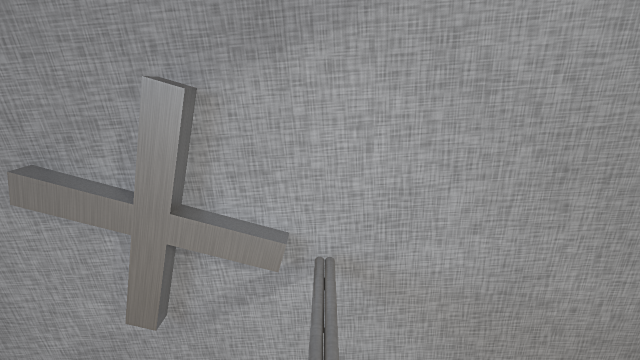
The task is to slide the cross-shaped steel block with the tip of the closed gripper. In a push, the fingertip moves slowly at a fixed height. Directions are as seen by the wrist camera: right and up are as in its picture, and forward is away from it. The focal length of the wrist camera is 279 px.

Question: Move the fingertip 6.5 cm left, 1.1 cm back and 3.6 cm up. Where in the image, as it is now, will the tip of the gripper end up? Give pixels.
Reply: (209, 206)

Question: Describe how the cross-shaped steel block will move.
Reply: It slides, and turns counterclockwise by about 15° (seen from above).
